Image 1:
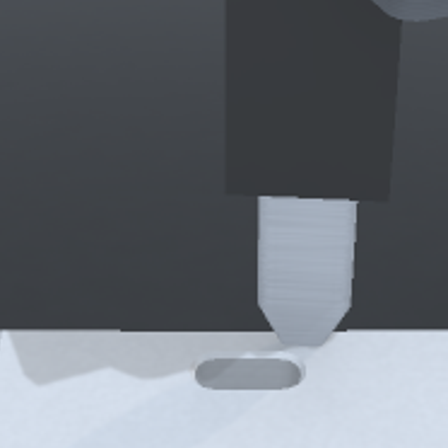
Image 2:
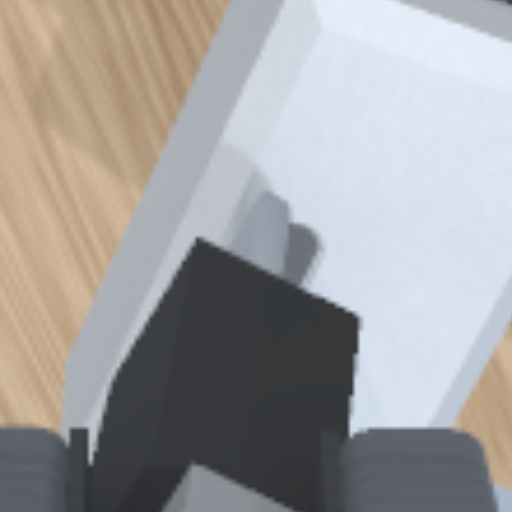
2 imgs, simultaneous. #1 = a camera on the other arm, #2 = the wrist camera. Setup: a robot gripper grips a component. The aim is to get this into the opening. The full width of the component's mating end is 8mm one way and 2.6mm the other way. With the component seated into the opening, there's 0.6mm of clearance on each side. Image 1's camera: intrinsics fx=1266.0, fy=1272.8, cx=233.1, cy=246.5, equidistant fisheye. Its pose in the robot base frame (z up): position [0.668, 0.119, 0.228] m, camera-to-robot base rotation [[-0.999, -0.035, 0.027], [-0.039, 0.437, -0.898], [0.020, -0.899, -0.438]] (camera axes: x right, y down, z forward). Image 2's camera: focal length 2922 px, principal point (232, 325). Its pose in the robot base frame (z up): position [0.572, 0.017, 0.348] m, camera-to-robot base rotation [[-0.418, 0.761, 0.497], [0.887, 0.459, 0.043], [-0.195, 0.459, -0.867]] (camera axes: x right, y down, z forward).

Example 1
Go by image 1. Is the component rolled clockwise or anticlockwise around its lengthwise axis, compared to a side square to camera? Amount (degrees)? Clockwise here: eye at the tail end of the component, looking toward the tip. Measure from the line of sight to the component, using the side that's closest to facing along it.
1 deg clockwise
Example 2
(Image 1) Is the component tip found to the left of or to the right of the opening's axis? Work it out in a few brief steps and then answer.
Tip at (302, 341), opening at (247, 370)
Gap along the axis ≈ 0.2 mm
Pushed straight in, it lands at (302, 343)
Its miss has a component of 53.4 px to the right
Scale that way ≈ 11.6 px/mm
Offset = 53.4 / 11.6 = 4.6 mm
Answer: right
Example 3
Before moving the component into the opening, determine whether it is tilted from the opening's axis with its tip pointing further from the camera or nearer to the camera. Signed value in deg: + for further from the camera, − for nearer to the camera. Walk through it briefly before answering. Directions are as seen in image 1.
Tip at (302, 341)
30 mm back along its center line: (314, 18)
If it were straight, that would be at (315, 37)
The difference has a component of 20.9 px further from the camera
At about 6.57 px/mm, that's 20.9 / 6.57 = 3.2 mm
Its tail end leans asin(3.2 / 30) = 6° that way, so its tip points nearer to the camera
Answer: -6
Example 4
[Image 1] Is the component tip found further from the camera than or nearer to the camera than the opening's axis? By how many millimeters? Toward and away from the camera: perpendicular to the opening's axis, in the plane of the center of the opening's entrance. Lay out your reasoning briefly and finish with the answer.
Image 1: tip at (302, 341), opening at (247, 370)
Image 2: tip at (258, 213), opening at (276, 280)
Let g be the gap along the axis, d the offset away from image 1's camera, and s the offset to the right in image 1
s ≈ 4.6 mm
In image 1 it looks 2.5 mm out along the axis: 0.71 g + 0.7 d - 0.02 s = 2.5
In image 2 it looks -4.7 mm out along the axis: 0.55 g - 0.38 d - 0.75 s = -4.7
Solving: g = 0.2 mm, d = 3.5 mm
Answer: 3.5 mm further
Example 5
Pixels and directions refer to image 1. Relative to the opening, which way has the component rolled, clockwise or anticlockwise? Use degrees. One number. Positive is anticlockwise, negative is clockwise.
-5
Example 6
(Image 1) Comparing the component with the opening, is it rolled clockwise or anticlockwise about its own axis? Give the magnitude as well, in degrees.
5 deg clockwise
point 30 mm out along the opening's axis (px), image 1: (250, 63)
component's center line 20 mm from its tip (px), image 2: (230, 369)
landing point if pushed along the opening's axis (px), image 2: (258, 211)
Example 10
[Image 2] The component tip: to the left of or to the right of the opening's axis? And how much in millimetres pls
1.1 mm left
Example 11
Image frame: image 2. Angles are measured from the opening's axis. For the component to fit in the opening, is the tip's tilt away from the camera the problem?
Yes
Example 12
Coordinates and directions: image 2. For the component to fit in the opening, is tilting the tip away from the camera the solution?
No
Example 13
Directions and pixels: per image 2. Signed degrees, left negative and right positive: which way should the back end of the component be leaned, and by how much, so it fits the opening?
+6°
